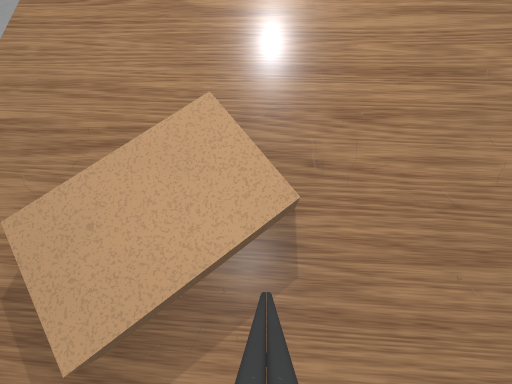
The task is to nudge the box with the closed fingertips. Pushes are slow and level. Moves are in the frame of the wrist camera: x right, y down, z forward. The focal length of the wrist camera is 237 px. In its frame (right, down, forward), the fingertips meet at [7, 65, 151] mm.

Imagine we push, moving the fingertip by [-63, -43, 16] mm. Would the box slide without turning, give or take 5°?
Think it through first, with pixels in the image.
The push goes from [266, 294] to [176, 224].
In the image, it goes mostly left.
The center of mass is at [158, 214]. Projected to the push's height, it's at [162, 216].
The push's line passes through the center of mass.
Pushing left, through the center of mass, slides it with almost no turn.
Answer: Yes.
